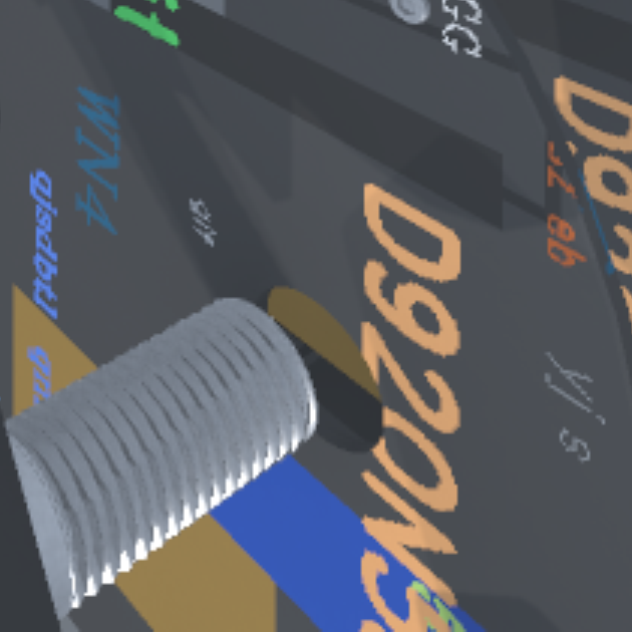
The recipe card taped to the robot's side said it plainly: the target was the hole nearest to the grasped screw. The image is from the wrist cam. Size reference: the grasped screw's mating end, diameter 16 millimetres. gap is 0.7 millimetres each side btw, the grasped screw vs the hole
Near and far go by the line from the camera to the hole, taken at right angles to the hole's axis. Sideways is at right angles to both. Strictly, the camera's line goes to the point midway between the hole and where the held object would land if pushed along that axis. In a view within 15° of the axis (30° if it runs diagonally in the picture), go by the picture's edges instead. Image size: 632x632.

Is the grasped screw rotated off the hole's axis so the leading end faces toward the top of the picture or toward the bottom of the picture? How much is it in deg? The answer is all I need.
down, 1°
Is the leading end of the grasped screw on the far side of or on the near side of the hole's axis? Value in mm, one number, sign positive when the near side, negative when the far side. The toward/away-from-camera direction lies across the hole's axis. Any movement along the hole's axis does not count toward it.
-4
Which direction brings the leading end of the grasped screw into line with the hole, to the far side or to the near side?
near side
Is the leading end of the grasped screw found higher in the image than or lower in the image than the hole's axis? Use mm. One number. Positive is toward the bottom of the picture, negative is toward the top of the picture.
-3
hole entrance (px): [314, 366]
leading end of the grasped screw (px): [263, 366]
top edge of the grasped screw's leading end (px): [223, 303]
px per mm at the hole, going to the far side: 5.1
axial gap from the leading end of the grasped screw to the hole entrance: 5 mm
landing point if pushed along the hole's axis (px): [283, 352]
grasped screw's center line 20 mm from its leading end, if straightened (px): [162, 432]
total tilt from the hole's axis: 1°
